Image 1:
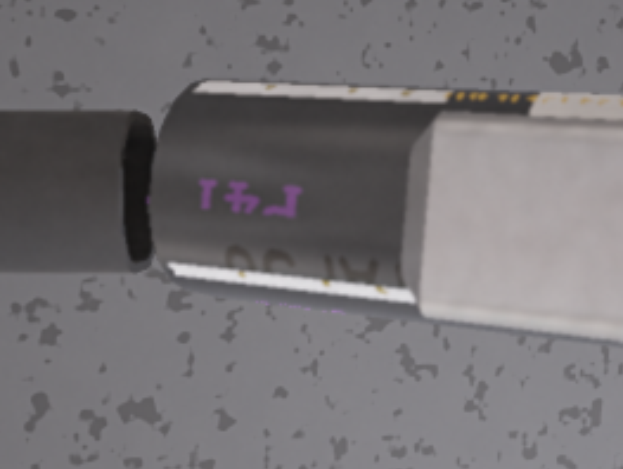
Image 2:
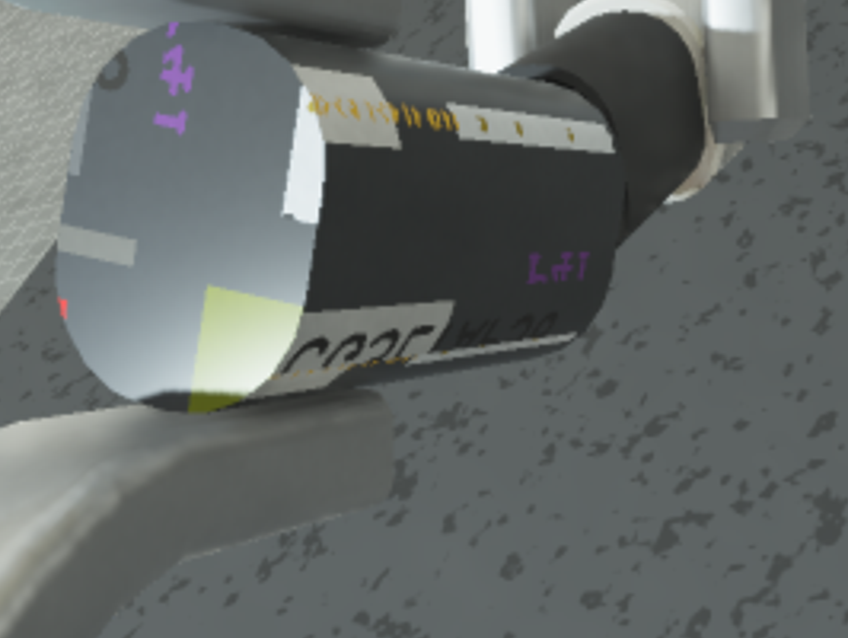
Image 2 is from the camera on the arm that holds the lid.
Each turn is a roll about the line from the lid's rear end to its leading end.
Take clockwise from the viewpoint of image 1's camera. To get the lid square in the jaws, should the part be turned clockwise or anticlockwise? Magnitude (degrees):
9 degrees anticlockwise
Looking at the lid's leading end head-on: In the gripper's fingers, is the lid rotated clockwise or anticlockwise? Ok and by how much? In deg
9 degrees anticlockwise
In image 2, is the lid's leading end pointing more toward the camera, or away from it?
Away
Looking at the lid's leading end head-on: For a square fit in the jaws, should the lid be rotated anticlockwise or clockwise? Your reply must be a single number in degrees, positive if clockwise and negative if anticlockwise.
9
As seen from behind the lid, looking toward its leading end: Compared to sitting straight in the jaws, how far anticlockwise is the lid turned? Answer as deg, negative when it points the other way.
-9
